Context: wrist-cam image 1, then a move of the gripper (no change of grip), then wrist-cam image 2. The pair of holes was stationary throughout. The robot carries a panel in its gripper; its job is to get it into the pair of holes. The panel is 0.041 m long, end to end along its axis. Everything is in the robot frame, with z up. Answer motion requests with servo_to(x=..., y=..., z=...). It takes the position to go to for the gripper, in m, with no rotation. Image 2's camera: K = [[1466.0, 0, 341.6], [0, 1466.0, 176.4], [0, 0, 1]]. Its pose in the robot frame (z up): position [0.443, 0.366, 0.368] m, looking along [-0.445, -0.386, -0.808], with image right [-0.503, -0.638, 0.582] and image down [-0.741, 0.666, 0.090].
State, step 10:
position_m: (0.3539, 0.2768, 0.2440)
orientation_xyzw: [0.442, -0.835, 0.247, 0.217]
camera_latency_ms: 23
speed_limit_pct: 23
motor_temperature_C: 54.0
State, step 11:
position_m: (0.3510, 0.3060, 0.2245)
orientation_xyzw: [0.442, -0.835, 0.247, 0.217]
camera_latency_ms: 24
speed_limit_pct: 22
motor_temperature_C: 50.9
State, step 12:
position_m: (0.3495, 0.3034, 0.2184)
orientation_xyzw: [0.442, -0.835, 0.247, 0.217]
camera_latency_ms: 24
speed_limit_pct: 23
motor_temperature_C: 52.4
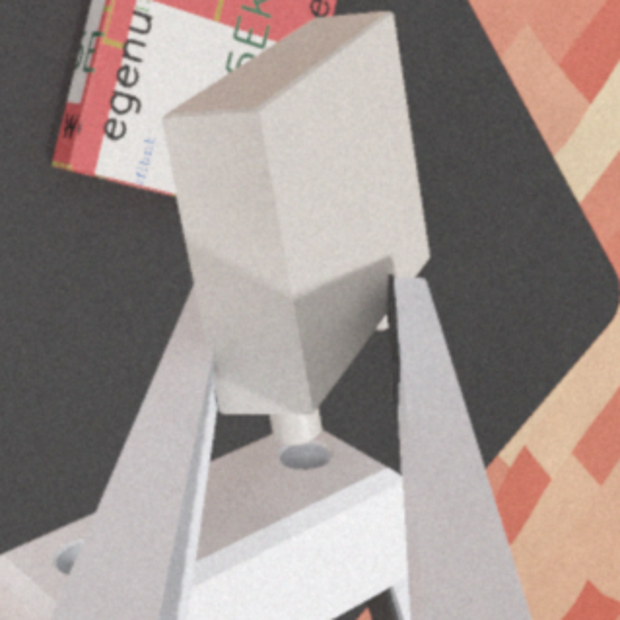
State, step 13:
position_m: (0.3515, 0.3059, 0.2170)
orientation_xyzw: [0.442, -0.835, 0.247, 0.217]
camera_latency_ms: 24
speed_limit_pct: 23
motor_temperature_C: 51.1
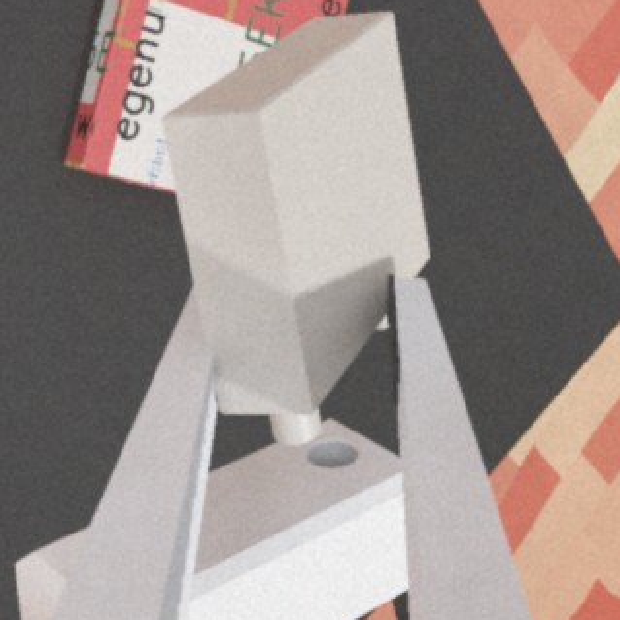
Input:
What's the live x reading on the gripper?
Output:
0.3515 m
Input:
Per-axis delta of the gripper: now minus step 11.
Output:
(0.0005, -0.0001, -0.0075)
